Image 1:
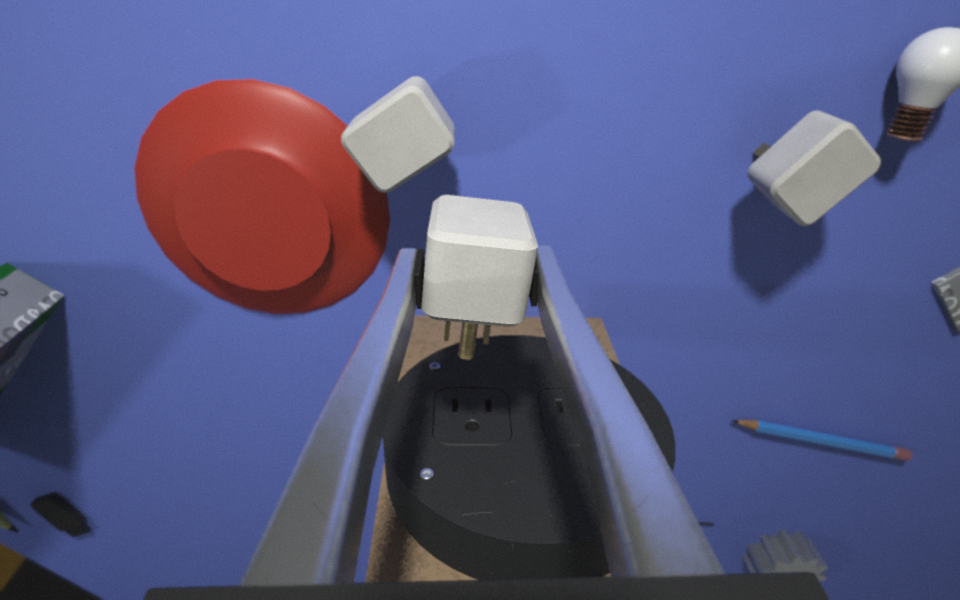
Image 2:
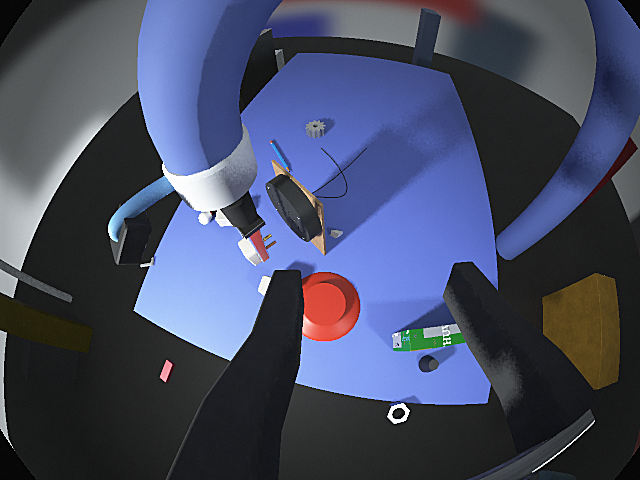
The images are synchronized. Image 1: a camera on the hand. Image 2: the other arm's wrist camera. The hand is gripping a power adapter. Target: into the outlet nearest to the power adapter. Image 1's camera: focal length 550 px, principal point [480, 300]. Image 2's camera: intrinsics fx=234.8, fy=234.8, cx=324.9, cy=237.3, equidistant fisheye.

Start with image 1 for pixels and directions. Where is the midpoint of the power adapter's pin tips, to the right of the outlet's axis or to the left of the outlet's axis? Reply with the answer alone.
left
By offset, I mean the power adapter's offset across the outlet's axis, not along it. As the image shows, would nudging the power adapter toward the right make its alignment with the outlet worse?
No
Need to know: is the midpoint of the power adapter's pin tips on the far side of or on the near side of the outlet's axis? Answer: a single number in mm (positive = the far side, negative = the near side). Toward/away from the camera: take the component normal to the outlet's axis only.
-11.8
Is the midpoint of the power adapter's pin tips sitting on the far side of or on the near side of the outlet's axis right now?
near side
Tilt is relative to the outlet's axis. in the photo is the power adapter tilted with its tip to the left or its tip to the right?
left
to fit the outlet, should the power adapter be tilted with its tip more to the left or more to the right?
right
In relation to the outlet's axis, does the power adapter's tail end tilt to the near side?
no
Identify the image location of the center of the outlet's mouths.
[471, 414]
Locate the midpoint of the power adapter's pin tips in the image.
[465, 346]
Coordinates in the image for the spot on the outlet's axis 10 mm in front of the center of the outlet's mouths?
[472, 393]
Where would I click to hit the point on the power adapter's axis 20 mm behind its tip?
[473, 289]
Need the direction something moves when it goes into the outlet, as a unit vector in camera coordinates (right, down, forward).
[-0.03, 0.86, 0.51]
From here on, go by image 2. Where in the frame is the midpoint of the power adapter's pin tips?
[272, 236]
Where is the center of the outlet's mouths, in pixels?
[295, 222]
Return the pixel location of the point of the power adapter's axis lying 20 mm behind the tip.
[260, 245]
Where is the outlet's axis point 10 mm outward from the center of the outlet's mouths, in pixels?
[289, 226]
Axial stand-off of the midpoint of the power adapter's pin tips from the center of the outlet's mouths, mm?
39.3 mm
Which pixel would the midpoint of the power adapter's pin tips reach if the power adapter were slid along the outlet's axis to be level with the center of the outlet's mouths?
[295, 219]
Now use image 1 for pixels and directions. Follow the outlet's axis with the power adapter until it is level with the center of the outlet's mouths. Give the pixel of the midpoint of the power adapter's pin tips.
[463, 437]
